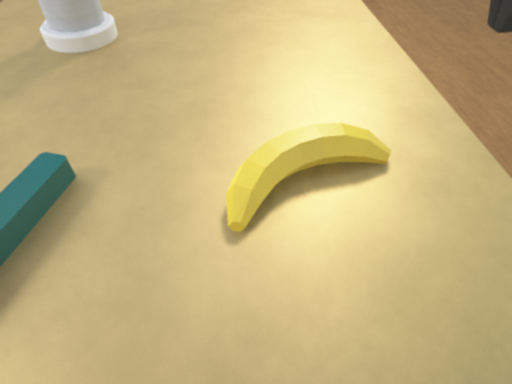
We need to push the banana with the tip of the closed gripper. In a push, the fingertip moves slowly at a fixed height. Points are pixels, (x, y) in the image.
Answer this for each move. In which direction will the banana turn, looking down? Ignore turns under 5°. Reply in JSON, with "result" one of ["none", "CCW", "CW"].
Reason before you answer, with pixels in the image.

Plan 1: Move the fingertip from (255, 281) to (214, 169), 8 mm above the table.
Center of mass: (299, 158)
Looking along the push, its line passes 66 mm left of the center of mass.
Pushing on the left turns it clockwise.
Answer: {"result": "CW"}
